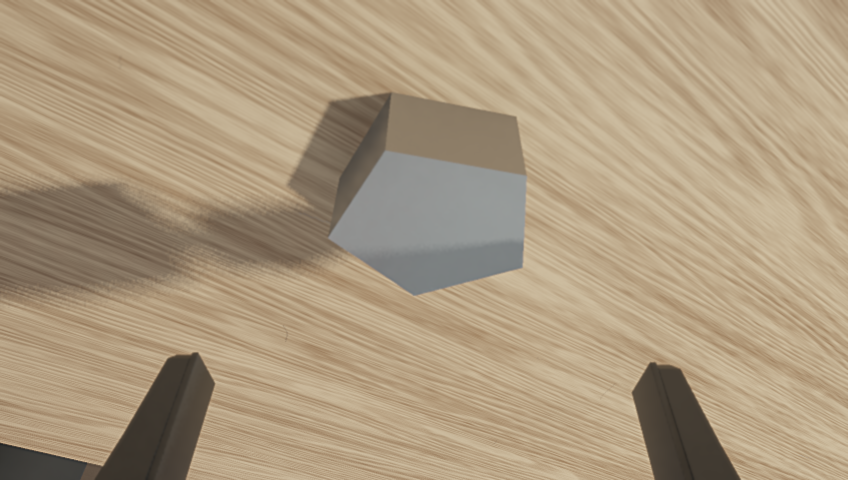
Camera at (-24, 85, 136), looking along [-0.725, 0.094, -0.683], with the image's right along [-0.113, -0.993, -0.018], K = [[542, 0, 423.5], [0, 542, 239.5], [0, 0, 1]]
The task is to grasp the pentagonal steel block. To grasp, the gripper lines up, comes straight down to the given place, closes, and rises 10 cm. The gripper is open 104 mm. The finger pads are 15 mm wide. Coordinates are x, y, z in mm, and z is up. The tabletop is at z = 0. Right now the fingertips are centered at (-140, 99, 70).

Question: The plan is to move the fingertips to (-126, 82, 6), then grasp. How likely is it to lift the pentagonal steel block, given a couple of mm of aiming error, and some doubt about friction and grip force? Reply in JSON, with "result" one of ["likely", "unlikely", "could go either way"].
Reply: {"result": "could go either way"}
